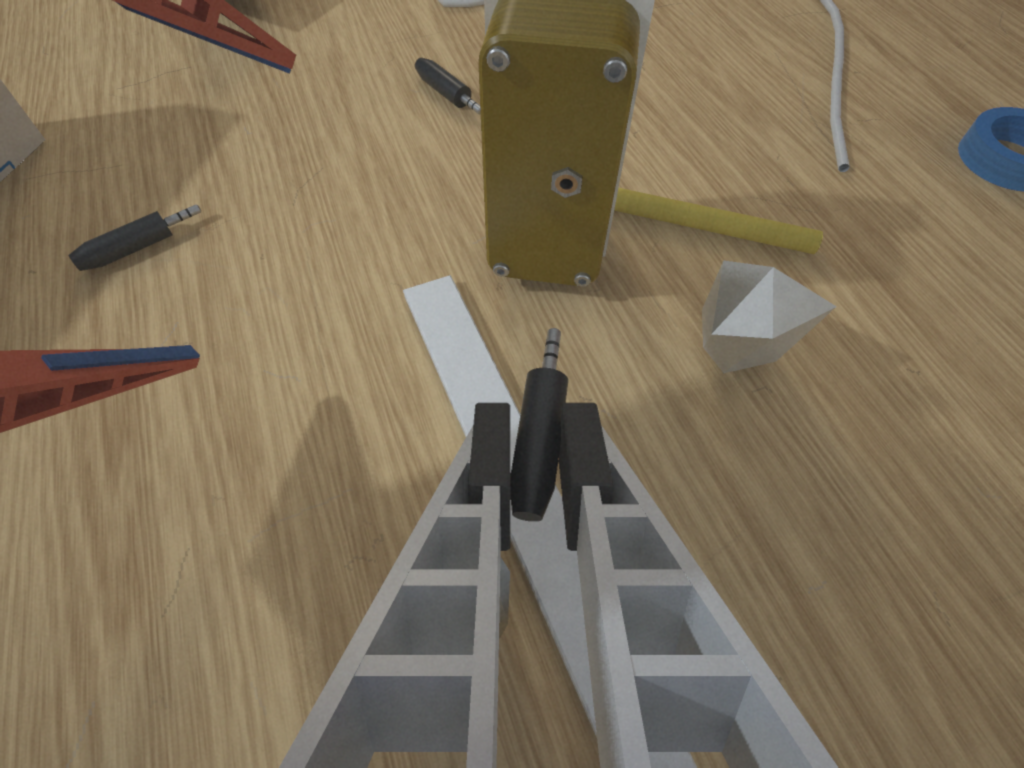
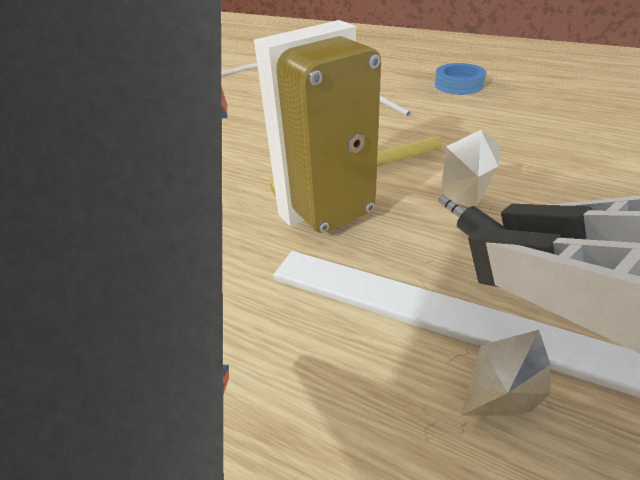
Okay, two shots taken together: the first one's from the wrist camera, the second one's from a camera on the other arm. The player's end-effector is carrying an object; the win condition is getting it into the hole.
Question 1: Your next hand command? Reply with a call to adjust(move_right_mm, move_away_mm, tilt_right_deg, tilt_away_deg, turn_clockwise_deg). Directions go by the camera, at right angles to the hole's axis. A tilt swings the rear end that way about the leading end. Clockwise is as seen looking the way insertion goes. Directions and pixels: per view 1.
adjust(-2.9, -2.5, 0, -3, 0)
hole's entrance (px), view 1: (566, 184)
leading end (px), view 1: (554, 330)
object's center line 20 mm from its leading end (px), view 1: (544, 400)
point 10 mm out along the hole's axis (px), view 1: (562, 207)
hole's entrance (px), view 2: (356, 143)
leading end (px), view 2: (440, 198)
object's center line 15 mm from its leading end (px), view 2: (468, 219)
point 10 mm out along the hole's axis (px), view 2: (369, 152)
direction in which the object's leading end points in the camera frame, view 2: [-0.53, -0.58, 0.62]
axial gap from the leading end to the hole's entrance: 52.2 mm
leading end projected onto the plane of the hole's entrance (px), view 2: (361, 146)
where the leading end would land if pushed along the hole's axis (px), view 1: (575, 192)
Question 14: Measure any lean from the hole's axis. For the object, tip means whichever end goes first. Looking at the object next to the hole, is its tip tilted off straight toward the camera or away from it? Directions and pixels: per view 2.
Its tip is tilted off toward the camera.
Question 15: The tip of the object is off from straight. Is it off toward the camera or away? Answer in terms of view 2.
toward
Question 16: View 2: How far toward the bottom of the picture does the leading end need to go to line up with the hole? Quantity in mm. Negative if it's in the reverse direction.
-0.1
